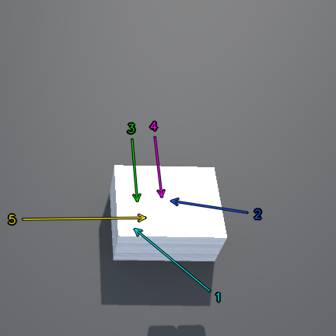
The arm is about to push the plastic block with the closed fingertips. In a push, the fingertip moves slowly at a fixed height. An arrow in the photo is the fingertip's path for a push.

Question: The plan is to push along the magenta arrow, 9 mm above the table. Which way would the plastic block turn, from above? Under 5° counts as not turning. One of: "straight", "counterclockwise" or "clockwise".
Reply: straight
